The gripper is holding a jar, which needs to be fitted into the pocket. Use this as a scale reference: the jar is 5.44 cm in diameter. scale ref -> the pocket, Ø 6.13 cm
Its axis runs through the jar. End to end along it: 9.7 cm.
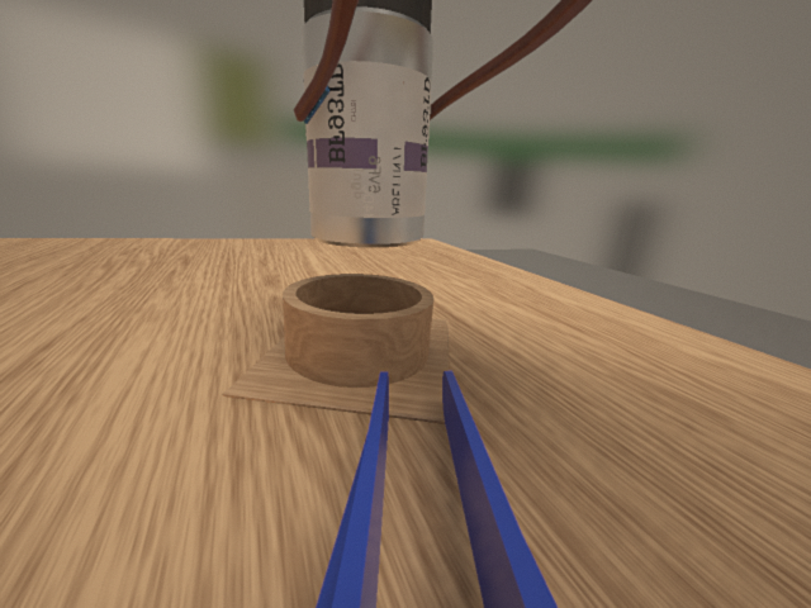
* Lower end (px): [368, 238]
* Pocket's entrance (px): [360, 292]
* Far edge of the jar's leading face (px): [368, 231]
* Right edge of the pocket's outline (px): [421, 294]
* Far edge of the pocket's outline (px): [361, 276]
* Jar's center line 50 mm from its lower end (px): [368, 127]
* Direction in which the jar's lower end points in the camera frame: [-0.03, 0.95, 0.31]
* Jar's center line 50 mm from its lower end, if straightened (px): [372, 127]
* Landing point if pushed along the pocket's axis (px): [366, 287]
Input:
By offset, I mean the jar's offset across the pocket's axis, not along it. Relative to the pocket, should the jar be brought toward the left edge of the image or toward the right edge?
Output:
It should be brought toward the left edge.
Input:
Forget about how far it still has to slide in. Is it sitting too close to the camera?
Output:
No
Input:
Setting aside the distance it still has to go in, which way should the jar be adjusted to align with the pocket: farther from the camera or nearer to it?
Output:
Nearer
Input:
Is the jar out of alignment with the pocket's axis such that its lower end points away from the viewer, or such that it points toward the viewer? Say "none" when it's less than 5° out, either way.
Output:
none
